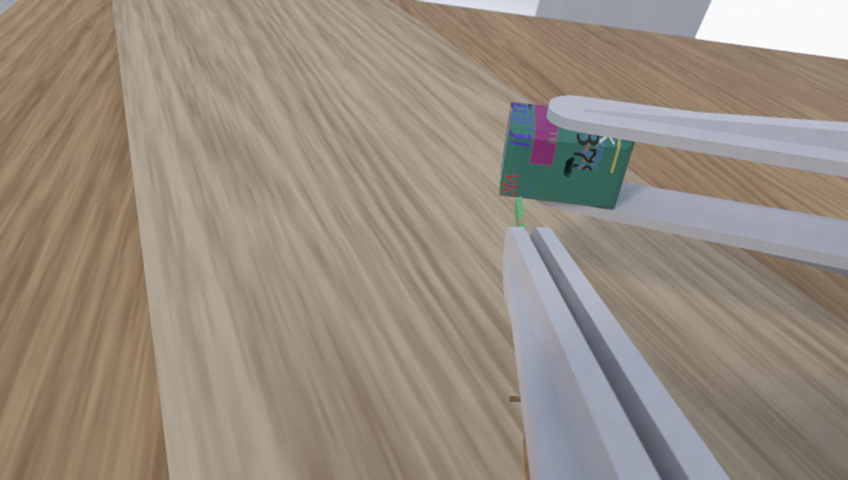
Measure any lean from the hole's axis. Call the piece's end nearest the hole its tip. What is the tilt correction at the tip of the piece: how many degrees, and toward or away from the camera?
18° away from the camera
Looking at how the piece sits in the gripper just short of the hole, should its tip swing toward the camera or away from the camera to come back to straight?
Its tip should swing 18° away from the camera.
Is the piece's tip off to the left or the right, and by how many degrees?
The left, 4°
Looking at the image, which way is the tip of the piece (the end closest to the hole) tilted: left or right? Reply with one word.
left
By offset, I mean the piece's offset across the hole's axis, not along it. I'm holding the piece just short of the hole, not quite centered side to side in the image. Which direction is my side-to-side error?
Leftward.
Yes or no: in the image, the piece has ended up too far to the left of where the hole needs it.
Yes
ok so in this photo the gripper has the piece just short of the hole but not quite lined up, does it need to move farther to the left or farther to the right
farther to the right
